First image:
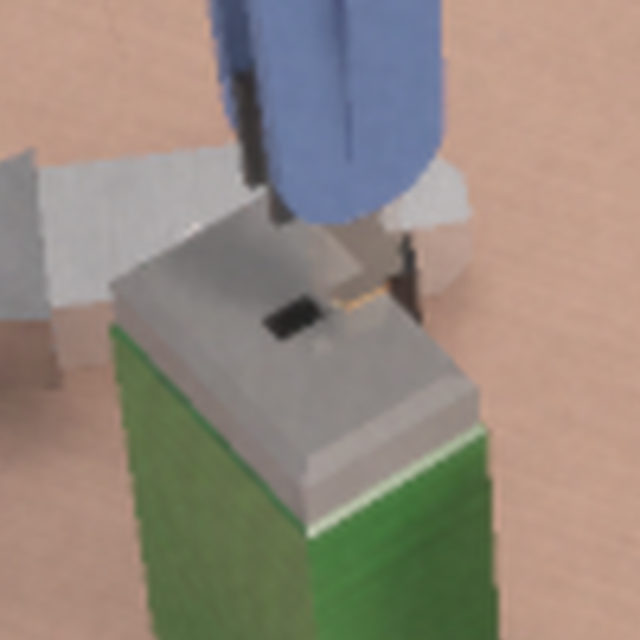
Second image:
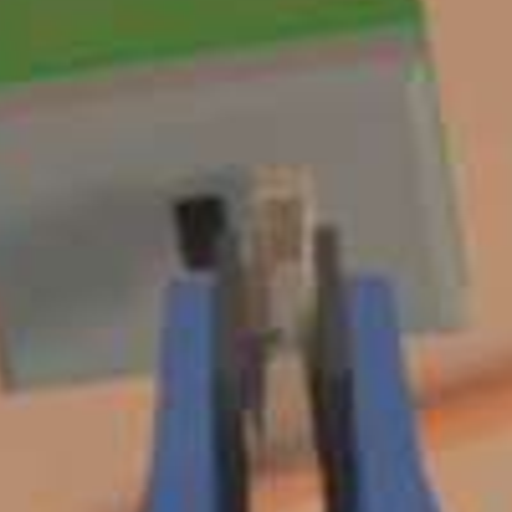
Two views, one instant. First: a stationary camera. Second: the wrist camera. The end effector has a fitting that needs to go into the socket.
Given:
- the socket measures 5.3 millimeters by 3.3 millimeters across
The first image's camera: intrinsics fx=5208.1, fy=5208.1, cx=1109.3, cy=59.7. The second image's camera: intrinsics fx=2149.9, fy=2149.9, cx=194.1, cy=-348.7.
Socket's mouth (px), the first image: [293, 318]
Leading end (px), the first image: [359, 321]
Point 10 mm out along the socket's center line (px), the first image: [286, 251]
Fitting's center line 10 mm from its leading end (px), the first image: [356, 248]
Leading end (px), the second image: [292, 195]
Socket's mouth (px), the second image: [203, 234]
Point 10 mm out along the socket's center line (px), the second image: [200, 307]
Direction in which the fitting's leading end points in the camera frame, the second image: [0.07, -0.14, 0.99]
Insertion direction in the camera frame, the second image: [0.02, -0.19, 0.98]
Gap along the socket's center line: 3.1 mm
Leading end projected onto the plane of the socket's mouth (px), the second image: [291, 174]
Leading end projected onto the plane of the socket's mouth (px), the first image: [361, 342]
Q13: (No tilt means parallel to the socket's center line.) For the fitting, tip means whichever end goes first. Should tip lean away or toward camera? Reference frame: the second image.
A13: toward
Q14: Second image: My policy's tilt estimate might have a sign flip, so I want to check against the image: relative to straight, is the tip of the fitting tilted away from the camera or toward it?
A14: The tip is tilted away from the camera.
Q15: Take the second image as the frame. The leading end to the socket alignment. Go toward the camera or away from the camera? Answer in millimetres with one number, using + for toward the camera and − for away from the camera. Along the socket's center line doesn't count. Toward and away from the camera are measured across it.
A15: -4.3
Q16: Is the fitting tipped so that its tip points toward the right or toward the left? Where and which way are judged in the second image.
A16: Its tip points toward the right.
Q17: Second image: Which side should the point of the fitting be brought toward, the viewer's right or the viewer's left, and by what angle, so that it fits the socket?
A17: The viewer's left, 3°
